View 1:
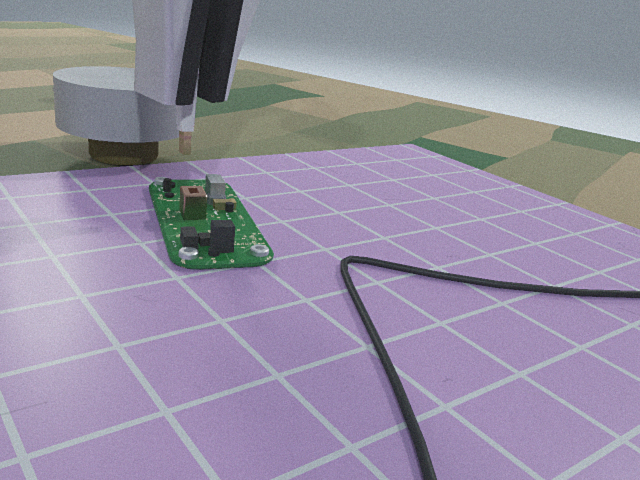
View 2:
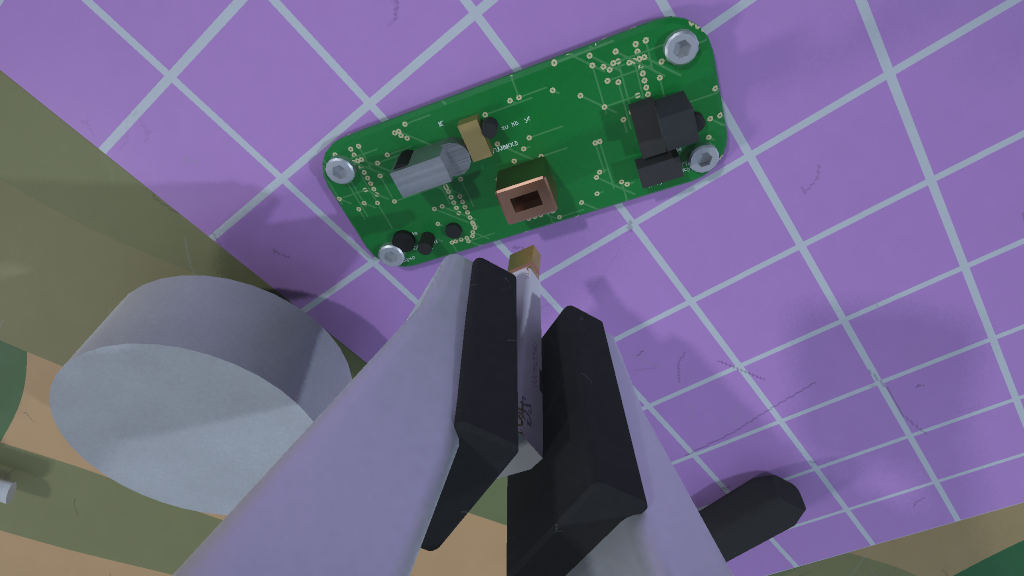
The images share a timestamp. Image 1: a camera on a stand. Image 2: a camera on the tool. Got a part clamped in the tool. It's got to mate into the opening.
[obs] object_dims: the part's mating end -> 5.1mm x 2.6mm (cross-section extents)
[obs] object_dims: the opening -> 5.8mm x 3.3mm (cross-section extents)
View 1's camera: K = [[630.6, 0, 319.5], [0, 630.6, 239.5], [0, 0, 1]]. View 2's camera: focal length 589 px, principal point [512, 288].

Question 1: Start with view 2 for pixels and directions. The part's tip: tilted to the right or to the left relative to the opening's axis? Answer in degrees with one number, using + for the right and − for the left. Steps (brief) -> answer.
Tip at [525, 254]
10 mm back along its center line: [521, 288]
If it were straight, that would be at [524, 287]
The difference has a component of 2.9 px to the left
At about 5.87 px/mm, that's 2.9 / 5.87 = 0.5 mm
Its back end leans asin(0.5 / 10) = 3° that way, so its tip points to the right
Answer: +3

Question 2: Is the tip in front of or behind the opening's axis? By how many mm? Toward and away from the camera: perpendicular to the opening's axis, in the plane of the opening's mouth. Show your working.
View 2: tip at [525, 254], opening at [526, 201]
View 1: tip at [184, 153], opening at [193, 190]
Let g be the gap along the axis, d the offset away from view 2's camera, and s the offset to the right in view 2
s ≈ 0.1 mm
In view 2 it looks 9.6 mm out along the axis: 0.49 g + 0.87 d = 9.6
In view 1 it looks 12.8 mm out along the axis: 0.95 g + 0.07 d - 0.32 s = 12.8
Solving: g = 13.2 mm, d = 3.6 mm
Answer: Behind, 3.6 mm

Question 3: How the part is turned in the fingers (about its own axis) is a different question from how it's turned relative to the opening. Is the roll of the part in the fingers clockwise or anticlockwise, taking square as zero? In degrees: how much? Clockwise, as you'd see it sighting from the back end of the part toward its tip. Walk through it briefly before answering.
Across its tip, its midline runs from [513, 259] to [537, 249]
Square in the fingers, that would run from [518, 263] to [532, 245]
So it's rolled about 28° clockwise
Answer: Clockwise, 28°

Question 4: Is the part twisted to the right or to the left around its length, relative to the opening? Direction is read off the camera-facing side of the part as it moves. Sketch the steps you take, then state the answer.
Across its tip, its midline runs from [513, 259] to [537, 249]
Matched to the opening, that would run from [512, 257] to [538, 251]
So it's rolled about 10° to the left
Answer: Left

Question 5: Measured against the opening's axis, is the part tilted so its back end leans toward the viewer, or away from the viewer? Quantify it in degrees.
Away, 1°

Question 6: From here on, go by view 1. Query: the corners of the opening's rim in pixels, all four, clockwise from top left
[187, 187], [196, 187], [199, 193], [190, 193]

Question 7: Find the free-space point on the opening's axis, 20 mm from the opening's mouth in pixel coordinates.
[195, 135]

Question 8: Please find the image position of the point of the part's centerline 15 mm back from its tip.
[185, 109]

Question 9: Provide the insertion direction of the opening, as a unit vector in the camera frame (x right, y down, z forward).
[-0.11, 0.92, 0.38]

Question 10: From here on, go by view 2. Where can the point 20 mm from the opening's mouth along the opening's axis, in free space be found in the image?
[524, 259]

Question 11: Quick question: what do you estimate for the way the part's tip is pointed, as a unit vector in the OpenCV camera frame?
[0.09, -0.62, 0.78]

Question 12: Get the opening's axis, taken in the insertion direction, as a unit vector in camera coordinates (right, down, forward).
[0.04, -0.61, 0.79]

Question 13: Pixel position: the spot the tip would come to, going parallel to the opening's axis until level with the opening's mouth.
[526, 217]

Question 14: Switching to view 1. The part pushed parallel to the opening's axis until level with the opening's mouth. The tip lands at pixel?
[183, 189]

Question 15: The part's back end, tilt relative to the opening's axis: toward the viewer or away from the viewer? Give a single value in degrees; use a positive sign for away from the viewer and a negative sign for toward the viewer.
+3

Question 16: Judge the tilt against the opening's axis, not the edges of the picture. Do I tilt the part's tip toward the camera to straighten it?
No.
